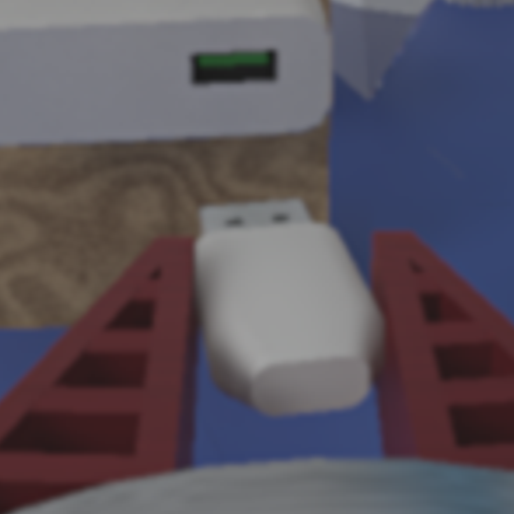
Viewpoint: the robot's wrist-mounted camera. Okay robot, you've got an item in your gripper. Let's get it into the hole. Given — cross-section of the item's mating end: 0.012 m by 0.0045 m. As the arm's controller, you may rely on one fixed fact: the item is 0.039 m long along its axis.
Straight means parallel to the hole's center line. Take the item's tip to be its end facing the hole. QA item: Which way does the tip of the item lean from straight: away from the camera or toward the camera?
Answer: The tip leans 10° away from the camera.
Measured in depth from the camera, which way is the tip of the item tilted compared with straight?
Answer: Away from the camera
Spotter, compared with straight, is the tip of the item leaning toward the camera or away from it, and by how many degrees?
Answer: Away from the camera, 10°
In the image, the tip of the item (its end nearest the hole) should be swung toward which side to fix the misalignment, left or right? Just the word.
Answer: right
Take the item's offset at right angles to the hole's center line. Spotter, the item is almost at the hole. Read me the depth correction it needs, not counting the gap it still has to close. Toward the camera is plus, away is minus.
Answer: +5 mm
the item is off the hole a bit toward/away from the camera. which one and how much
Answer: away, 5 mm
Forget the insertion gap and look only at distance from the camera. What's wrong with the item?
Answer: Too far from the camera.
